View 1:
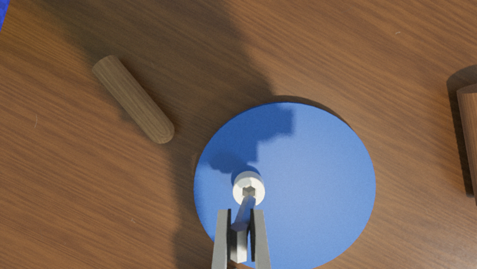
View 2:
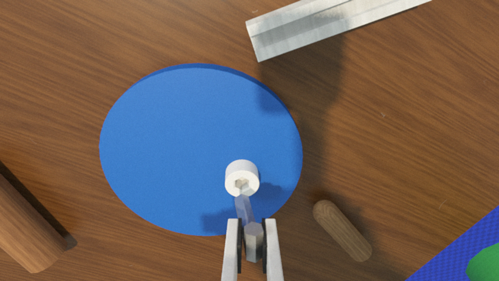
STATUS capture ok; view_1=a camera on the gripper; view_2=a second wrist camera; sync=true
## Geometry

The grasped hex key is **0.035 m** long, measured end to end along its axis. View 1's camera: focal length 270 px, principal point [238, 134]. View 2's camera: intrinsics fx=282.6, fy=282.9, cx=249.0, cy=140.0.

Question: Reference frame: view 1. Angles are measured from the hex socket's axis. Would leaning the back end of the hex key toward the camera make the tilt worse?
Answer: No

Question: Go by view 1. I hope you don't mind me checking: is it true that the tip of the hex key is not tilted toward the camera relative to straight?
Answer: No

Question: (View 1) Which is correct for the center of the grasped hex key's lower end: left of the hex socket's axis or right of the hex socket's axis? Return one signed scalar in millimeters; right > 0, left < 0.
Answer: 0.6

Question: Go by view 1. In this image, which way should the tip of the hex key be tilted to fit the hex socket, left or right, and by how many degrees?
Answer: Left, 8 degrees

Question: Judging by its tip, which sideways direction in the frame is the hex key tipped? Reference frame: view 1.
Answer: Right

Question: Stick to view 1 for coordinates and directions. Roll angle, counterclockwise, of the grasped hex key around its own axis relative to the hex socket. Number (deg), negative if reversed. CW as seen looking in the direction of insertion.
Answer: 1

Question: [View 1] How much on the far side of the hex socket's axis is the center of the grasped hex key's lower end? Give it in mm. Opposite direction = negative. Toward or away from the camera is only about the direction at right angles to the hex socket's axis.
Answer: 0.0
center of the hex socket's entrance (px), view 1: [248, 192]
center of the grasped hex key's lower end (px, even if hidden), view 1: [249, 201]
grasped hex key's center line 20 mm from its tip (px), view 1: [243, 221]
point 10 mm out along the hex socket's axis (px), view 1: [248, 200]
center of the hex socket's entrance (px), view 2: [242, 184]
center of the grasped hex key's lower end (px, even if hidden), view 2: [241, 199]
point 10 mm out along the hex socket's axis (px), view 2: [242, 197]
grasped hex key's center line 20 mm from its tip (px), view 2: [248, 228]
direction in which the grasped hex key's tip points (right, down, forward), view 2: [-0.19, -0.47, 0.86]
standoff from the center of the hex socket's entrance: 11.3 mm
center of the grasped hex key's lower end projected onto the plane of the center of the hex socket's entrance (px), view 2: [241, 184]
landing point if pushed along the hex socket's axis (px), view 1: [249, 192]

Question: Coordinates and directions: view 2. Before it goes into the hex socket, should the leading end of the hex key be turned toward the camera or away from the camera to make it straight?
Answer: toward
